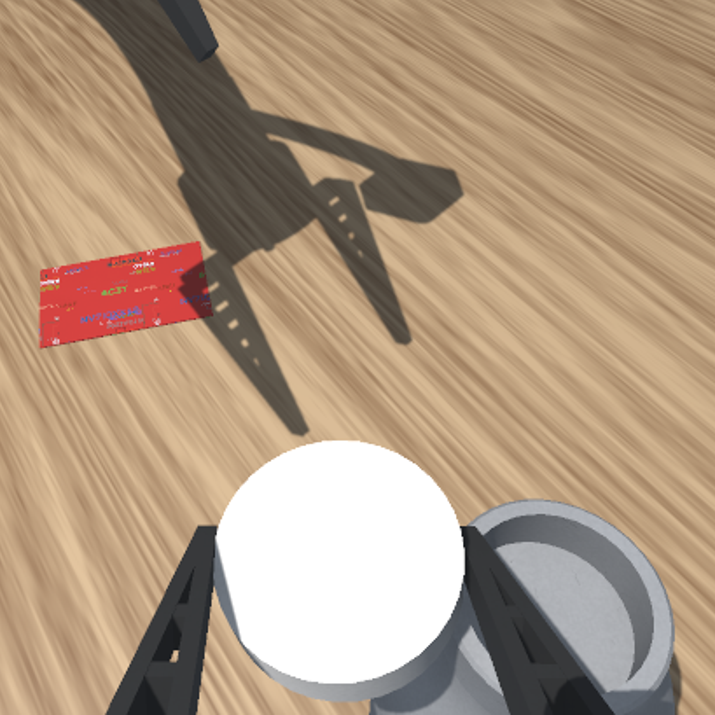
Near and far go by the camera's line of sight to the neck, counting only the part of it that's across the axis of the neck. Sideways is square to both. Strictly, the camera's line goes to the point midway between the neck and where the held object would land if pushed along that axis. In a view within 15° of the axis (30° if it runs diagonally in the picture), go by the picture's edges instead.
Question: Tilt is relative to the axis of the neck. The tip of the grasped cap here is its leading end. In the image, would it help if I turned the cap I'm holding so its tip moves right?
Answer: No
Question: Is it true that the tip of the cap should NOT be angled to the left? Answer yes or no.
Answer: no
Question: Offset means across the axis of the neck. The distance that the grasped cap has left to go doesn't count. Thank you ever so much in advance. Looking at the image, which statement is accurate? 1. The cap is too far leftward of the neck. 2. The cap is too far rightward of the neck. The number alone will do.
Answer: 1
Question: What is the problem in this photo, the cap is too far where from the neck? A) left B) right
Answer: A
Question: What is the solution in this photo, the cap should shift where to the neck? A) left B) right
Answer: B
